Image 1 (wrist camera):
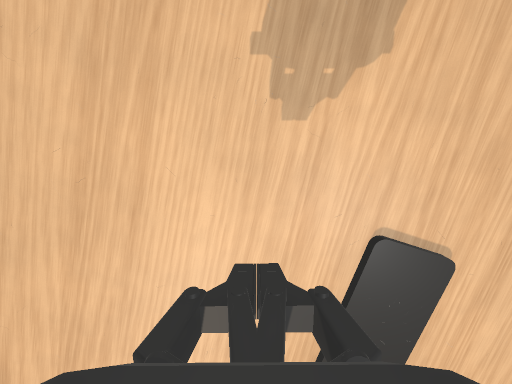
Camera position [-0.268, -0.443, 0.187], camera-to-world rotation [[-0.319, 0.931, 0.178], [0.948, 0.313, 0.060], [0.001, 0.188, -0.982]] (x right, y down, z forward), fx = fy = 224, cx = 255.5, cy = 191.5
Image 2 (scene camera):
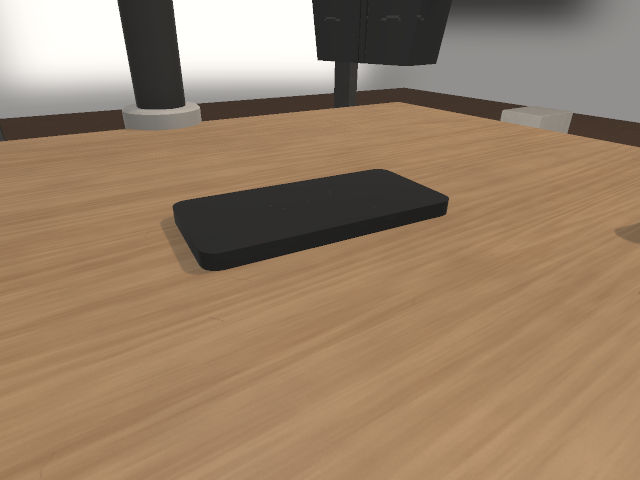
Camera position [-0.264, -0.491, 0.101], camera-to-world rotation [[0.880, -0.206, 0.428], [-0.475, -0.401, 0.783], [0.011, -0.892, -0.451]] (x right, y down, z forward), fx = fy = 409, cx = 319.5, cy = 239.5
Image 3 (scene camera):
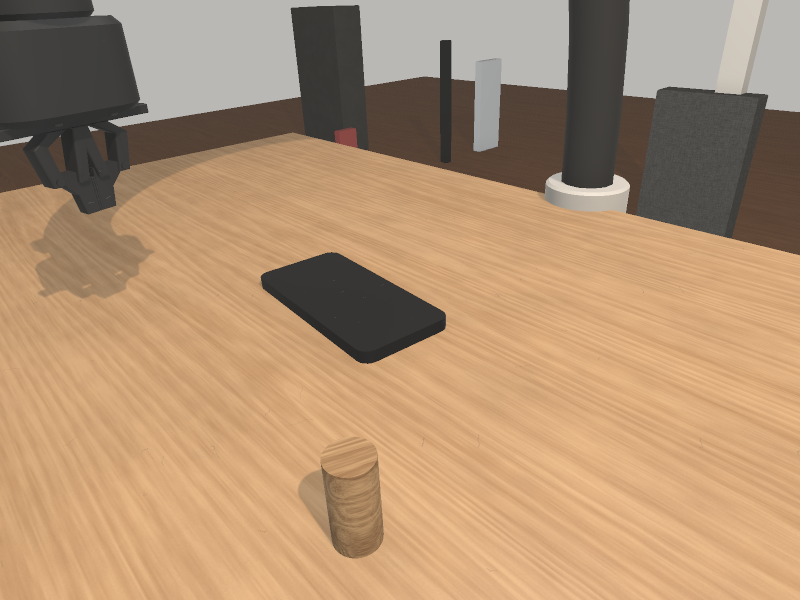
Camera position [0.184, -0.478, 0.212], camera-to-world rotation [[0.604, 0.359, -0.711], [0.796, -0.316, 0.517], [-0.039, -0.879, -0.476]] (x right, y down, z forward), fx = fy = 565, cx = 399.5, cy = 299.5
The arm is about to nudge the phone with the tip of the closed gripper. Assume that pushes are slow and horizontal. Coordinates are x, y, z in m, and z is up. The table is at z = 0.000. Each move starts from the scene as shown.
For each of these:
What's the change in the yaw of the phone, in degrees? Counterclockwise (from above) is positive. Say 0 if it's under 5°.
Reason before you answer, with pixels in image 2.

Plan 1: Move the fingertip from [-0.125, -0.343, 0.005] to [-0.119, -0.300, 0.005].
Center of mass: [315, 208]
Path: [414, 236] to [377, 207]
Looking along the push, its line passes 0.037 m right of the center of mass.
Pushing on the right turns it counterclockwise.
Answer: 20

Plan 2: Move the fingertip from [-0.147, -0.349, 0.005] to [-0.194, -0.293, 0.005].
Center of mass: [315, 208]
Path: [387, 249] to [259, 225]
Looking along the push, its line passes 0.036 m left of the center of mass.
Pushing on the left turns it clockwise.
Answer: -27

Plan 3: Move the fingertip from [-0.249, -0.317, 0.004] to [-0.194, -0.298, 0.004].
Center of mass: [315, 208]
Path: [163, 270] to [263, 230]
The line of the push goes through the center of mass.
That leaves almost no lever to turn it.
Answer: 0

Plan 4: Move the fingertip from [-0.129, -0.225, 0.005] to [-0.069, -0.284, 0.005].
Center of mass: [315, 208]
Path: [308, 175] to [421, 186]
Looking along the push, its line passes 0.059 m left of the center of mass.
Pushing on the left turns it clockwise.
Answer: -24

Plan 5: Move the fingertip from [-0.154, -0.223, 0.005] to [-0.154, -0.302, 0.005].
Center of mass: [315, 208]
Path: [276, 179] to [329, 218]
The line of the push goes through the center of mass.
That leaves almost no lever to turn it.
Answer: 0

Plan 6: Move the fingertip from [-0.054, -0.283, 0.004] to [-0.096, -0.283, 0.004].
Center of mass: [315, 208]
Path: [436, 184] to [390, 194]
The line of the push goes through the center of mass.
That leaves almost no lever to turn it.
Answer: 0

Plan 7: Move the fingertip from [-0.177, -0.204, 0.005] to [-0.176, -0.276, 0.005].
Center of mass: [315, 208]
Path: [238, 176] to [277, 209]
Looking along the push, its line passes 0.022 m right of the center of mass.
Pushing on the right turns it counterclockwise.
Answer: 23

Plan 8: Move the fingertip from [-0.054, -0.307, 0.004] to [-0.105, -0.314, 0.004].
Center of mass: [315, 208]
Path: [461, 194] to [409, 211]
Looking along the push, its line passes 0.036 m left of the center of mass.
Pushing on the left turns it clockwise.
Answer: -8
